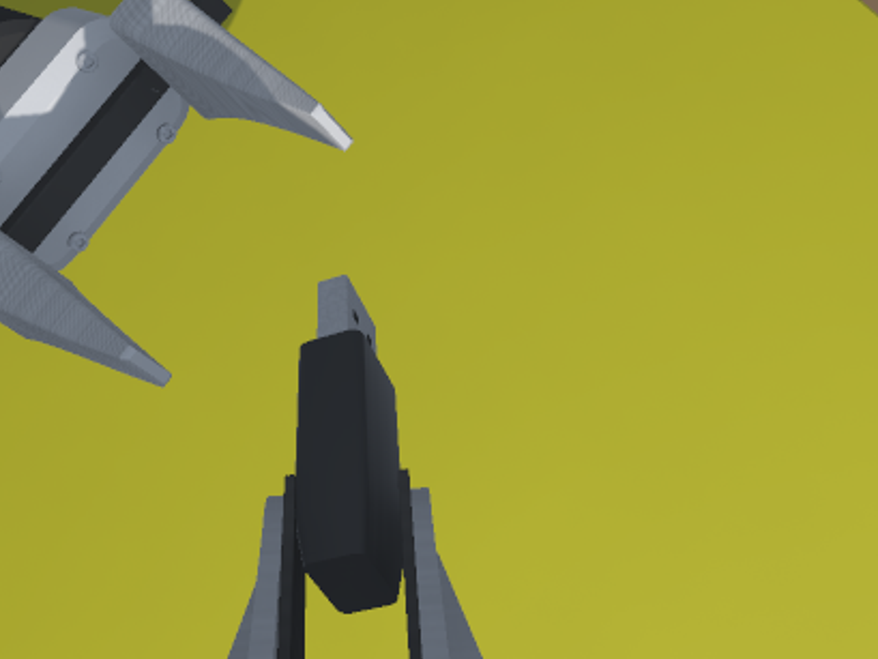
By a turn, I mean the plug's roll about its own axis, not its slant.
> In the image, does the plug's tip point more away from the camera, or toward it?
Away

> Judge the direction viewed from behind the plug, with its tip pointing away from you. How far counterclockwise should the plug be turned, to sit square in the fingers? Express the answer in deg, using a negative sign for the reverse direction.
-18
